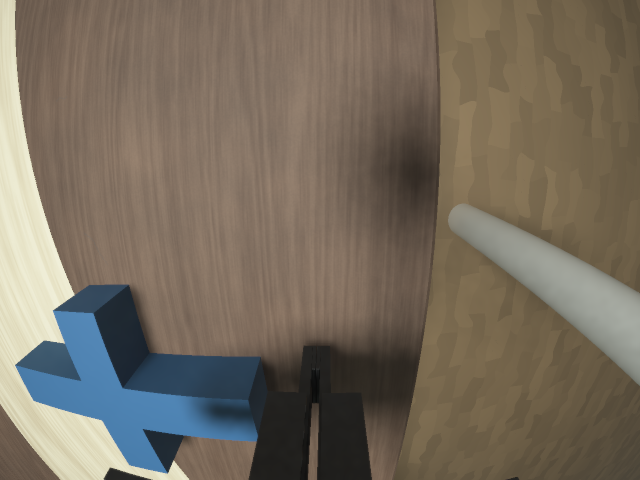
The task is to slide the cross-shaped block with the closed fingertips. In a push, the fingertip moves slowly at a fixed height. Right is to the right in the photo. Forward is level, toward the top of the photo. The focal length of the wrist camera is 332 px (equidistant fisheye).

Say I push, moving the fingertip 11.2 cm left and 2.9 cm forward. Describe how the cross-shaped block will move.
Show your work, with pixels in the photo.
The push goes from [316, 363] to [100, 298].
In the photo, it goes mostly left.
The center of mass is at [124, 387]. Projected to the push's height, it's at [133, 375].
The push's line passes above the center of mass.
Pushing left, above the center of mass, turns it counterclockwise.
Answer: It slides, and turns counterclockwise by about 40° (seen from above).
